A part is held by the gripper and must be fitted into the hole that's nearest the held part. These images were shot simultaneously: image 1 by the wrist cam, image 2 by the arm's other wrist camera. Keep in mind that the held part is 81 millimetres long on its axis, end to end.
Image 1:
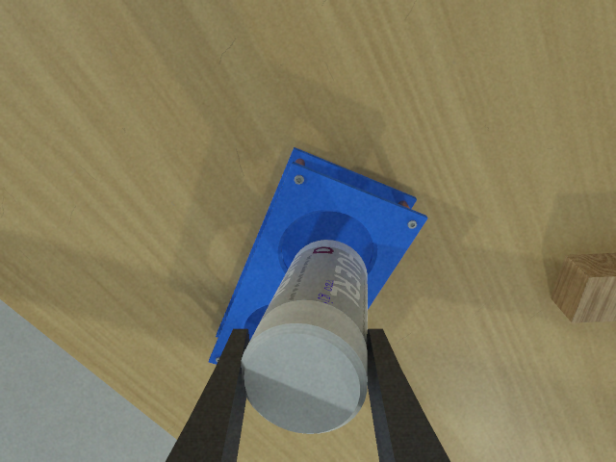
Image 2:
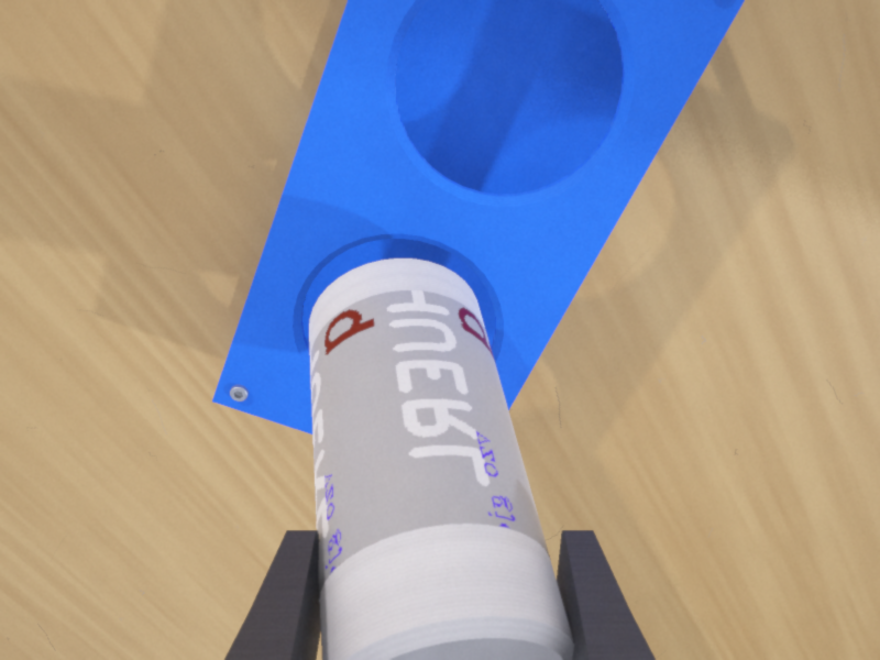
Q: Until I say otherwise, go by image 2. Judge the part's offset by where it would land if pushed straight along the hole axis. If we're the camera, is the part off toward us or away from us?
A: toward us

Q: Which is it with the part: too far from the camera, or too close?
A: Too close to the camera, 7 mm.

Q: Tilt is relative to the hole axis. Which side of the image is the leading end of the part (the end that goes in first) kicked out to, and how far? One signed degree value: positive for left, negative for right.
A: 10°

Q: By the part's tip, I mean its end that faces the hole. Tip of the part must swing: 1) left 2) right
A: 2

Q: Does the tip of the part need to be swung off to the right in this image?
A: Yes.

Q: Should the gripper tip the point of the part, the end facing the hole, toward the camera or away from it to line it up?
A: Away from it

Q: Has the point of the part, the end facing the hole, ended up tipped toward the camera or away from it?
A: Toward the camera

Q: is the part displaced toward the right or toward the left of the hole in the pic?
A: toward the left

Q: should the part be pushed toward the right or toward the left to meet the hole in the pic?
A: toward the right
